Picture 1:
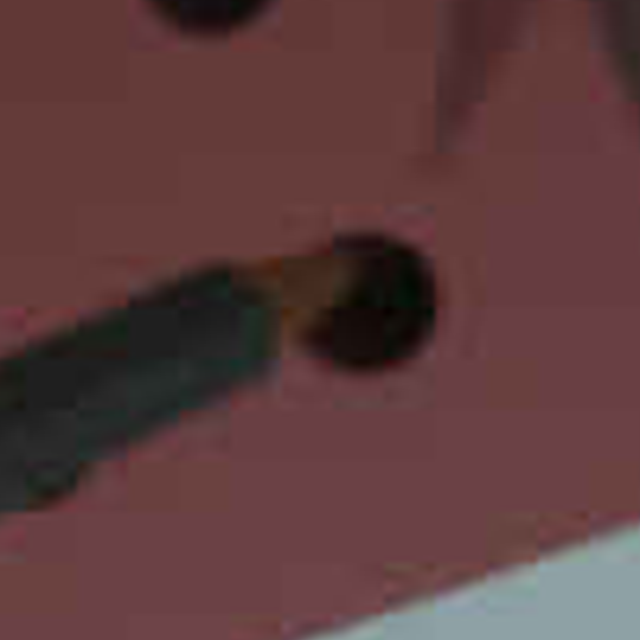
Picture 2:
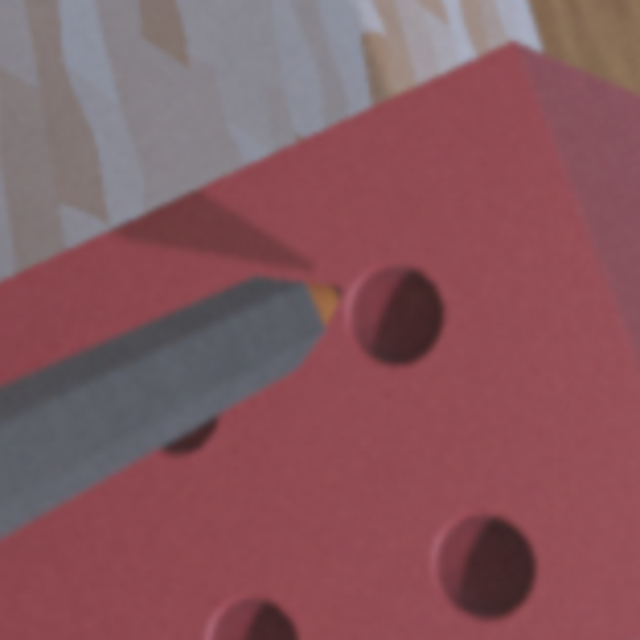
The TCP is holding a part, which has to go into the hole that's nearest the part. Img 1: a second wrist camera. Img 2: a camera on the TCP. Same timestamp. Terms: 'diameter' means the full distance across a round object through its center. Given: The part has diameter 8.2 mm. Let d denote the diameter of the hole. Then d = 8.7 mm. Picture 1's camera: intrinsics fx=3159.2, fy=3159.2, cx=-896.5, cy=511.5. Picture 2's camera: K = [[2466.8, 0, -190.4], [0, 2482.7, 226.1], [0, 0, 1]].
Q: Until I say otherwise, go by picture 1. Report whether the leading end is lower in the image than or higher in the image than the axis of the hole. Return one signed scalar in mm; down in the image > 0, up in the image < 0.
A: -3.3

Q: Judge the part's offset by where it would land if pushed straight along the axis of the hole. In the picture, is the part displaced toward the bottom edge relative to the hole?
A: No

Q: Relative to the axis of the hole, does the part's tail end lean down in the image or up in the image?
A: down

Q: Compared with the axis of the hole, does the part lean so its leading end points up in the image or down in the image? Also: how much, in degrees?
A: 9.8 degrees up

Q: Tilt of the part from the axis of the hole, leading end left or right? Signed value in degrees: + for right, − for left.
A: 11.2
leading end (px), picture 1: (370, 253)
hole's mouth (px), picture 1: (362, 301)
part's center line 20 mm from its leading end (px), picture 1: (202, 334)
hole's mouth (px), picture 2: (394, 314)
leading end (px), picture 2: (338, 291)
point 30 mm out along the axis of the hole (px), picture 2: (240, 288)
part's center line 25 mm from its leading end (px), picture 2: (252, 334)
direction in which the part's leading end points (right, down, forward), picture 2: [0.46, -0.11, 0.88]
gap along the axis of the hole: 4.7 mm
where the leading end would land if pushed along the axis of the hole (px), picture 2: (360, 295)
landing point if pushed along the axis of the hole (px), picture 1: (390, 247)

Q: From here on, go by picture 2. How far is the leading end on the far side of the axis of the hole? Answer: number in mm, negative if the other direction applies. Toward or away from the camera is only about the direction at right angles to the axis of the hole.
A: 3.4

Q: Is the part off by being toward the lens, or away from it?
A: Away from the lens, 3.4 mm.
